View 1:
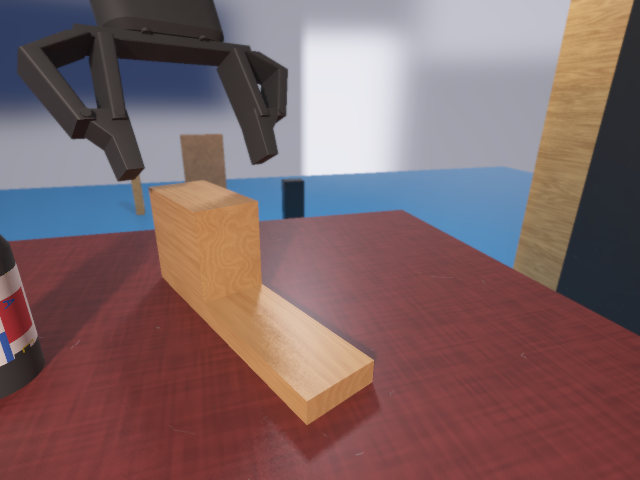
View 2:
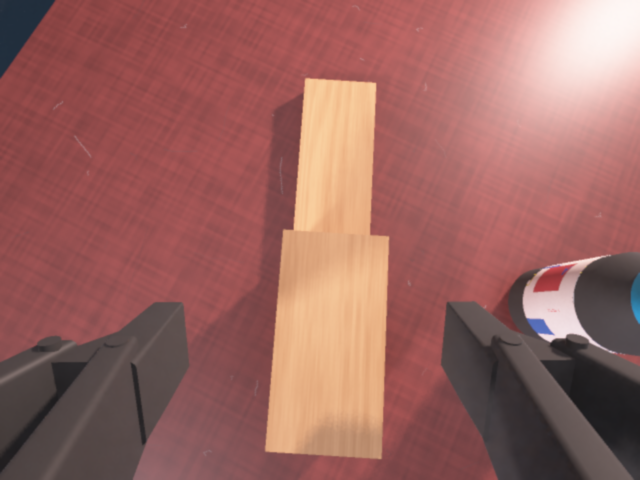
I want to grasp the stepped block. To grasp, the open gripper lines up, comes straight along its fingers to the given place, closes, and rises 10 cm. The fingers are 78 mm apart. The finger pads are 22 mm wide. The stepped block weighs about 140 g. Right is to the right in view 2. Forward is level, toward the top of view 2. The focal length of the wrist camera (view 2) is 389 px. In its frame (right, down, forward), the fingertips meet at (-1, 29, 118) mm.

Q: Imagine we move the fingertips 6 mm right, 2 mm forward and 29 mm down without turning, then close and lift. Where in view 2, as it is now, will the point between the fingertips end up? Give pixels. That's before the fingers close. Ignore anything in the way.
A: (330, 323)

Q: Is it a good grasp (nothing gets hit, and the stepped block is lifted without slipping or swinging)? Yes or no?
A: Yes

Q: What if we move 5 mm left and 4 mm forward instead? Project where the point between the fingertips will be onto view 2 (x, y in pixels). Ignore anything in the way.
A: (300, 321)

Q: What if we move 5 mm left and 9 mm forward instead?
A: (298, 303)

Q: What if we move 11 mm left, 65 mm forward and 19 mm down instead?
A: (285, 157)

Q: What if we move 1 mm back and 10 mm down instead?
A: (315, 337)
